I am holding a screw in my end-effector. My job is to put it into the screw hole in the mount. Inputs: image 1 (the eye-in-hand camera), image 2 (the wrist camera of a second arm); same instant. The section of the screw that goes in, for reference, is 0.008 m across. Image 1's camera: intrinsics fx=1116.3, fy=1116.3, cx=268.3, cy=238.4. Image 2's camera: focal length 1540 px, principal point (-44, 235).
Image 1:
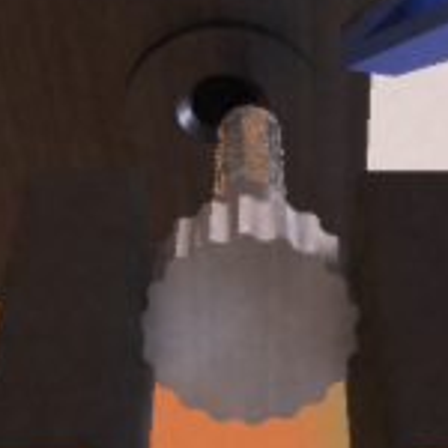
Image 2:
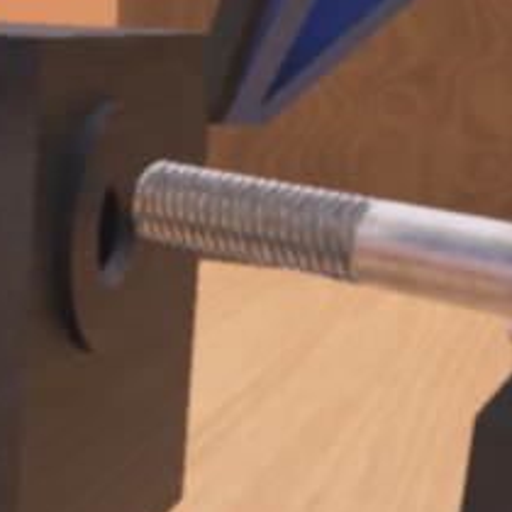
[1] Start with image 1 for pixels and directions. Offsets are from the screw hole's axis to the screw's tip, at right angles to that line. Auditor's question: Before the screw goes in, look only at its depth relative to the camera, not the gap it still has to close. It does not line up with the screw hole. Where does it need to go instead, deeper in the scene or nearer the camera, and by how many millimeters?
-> Nearer the camera, 2 mm

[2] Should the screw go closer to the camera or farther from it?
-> Closer

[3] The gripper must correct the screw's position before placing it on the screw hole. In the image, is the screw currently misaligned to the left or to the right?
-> To the right

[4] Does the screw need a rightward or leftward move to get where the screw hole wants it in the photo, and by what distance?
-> Leftward, 3 mm

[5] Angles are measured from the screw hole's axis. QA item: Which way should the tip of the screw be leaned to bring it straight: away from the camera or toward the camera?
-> The tip should be leaned 20.4° toward the camera.

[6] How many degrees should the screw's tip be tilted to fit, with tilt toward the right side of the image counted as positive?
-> -1.7°

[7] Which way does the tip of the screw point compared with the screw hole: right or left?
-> Right
